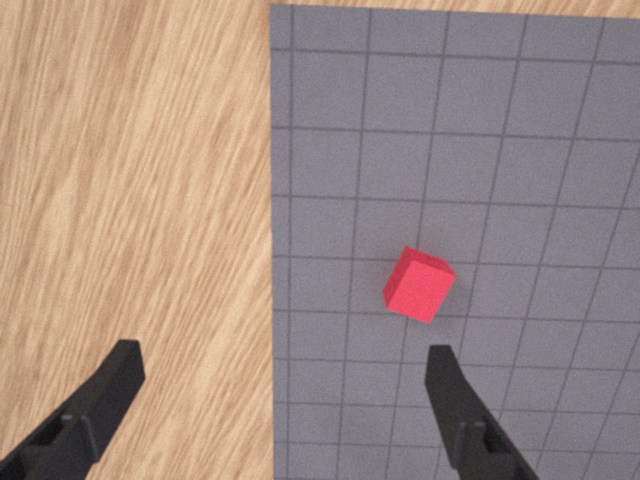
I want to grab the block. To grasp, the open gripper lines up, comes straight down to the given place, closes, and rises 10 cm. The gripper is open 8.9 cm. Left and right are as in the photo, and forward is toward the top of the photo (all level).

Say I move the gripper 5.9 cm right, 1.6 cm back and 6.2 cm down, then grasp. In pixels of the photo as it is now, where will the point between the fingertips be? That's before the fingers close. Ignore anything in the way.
(423, 302)

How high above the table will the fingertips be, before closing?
0.5 cm

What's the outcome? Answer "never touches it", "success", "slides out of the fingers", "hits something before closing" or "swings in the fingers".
success

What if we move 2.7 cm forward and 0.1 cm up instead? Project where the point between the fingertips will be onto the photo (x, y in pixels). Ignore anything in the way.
(281, 288)

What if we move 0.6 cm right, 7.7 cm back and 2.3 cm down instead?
(307, 469)

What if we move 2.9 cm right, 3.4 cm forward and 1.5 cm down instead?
(376, 244)
